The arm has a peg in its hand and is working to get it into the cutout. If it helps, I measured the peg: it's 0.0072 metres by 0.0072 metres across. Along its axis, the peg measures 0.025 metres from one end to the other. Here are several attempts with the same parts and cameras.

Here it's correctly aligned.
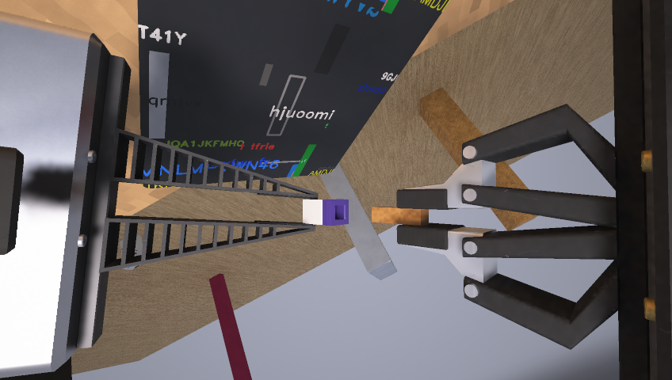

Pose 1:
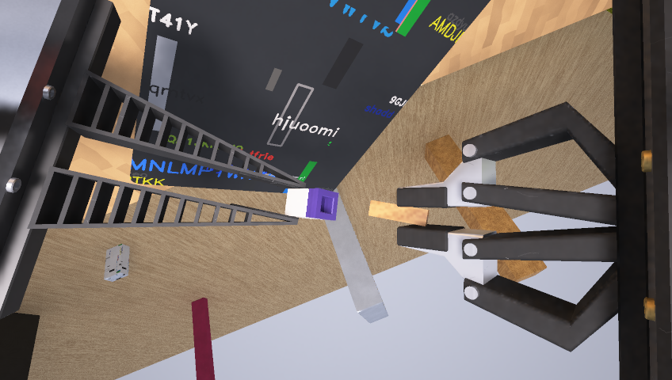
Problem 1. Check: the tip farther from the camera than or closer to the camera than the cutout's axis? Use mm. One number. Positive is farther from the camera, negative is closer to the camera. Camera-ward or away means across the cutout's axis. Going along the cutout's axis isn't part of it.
12.9

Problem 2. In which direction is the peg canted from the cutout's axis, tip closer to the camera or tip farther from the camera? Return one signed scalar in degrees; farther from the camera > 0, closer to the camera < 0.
-21

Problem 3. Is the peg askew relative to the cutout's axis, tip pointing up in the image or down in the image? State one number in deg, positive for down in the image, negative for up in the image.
-8

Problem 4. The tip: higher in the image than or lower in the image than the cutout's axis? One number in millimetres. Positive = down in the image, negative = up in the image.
0.8

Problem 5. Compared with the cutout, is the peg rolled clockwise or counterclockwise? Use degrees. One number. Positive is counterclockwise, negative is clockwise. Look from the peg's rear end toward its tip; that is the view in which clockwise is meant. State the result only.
4

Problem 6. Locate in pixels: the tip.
(371, 207)

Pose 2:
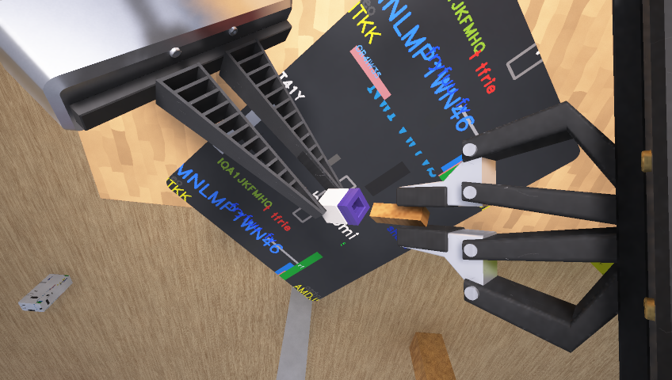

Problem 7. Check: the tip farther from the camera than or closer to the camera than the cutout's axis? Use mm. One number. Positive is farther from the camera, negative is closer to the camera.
-2.7

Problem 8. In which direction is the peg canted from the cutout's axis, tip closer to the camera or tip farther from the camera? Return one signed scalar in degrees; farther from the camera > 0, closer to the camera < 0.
-3

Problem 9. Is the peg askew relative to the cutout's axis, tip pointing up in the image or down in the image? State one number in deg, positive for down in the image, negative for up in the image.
-1

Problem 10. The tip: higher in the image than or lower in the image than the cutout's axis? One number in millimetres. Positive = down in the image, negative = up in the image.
2.7

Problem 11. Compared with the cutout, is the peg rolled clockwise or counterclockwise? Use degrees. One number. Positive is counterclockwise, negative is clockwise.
19

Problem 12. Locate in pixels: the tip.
(375, 212)

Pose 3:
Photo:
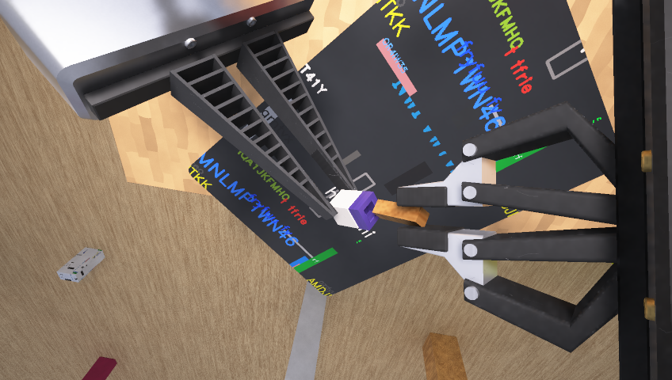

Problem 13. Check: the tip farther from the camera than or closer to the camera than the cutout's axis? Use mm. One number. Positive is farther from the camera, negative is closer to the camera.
2.2

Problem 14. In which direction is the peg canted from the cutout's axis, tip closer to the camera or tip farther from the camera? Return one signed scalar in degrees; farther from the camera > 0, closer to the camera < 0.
4

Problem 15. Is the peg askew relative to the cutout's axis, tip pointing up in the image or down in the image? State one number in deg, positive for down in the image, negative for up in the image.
-4

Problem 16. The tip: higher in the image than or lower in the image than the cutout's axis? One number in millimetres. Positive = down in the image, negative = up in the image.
-1.5

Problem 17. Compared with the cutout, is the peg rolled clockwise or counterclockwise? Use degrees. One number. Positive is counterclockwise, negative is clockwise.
23

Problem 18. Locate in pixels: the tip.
(379, 208)

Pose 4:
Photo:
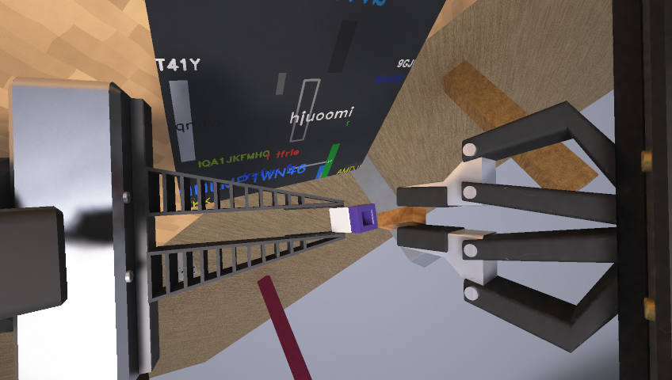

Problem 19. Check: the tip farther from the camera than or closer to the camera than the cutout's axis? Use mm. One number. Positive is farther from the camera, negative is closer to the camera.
-0.9

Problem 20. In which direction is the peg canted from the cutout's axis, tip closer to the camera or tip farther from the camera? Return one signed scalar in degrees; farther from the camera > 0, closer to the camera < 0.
13

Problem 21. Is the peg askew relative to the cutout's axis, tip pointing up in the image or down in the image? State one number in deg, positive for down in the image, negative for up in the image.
7

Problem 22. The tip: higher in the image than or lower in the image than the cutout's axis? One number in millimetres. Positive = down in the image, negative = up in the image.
2.0

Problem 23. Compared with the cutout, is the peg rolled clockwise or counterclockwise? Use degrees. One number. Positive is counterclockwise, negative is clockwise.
-22

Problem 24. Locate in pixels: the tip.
(384, 221)
